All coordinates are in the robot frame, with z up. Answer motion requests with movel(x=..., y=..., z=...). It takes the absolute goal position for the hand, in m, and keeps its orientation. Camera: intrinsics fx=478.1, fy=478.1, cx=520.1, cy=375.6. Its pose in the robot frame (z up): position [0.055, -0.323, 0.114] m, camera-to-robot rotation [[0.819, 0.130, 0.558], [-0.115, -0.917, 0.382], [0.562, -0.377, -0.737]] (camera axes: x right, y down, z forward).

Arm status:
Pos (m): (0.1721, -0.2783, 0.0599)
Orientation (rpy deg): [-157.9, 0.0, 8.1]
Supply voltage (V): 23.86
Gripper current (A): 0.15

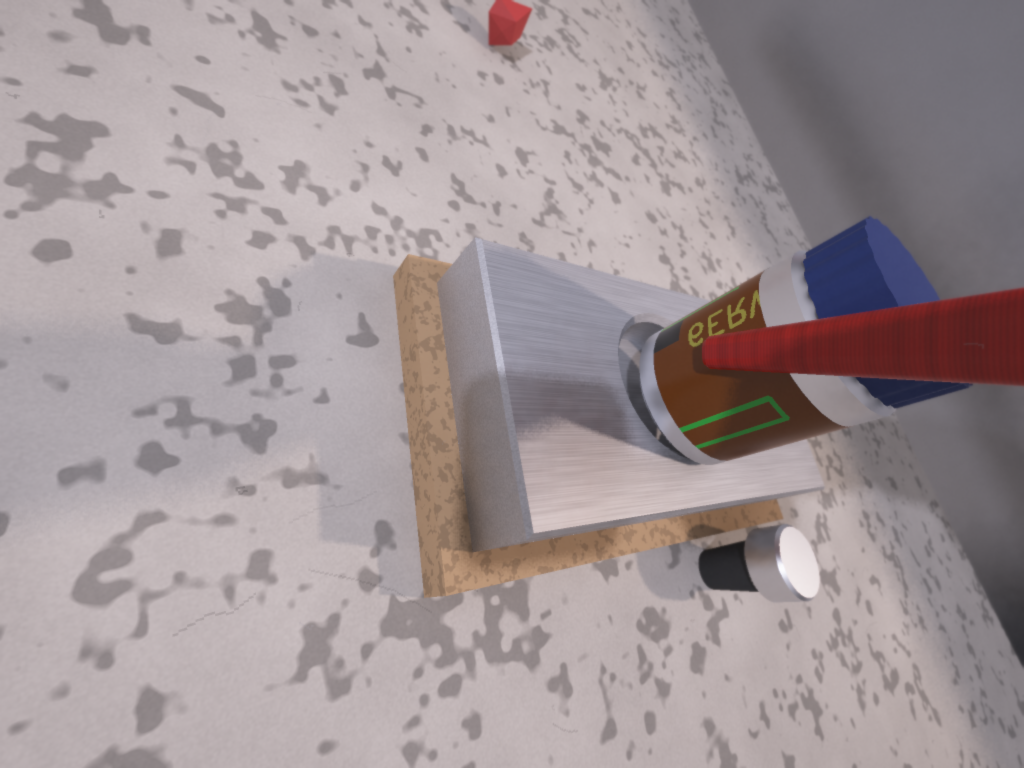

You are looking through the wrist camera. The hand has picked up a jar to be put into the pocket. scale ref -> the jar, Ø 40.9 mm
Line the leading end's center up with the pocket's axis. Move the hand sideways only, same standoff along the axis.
movel(x=0.1712, y=-0.2733, z=0.0599)
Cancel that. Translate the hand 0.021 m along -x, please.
movel(x=0.1511, y=-0.2783, z=0.0599)
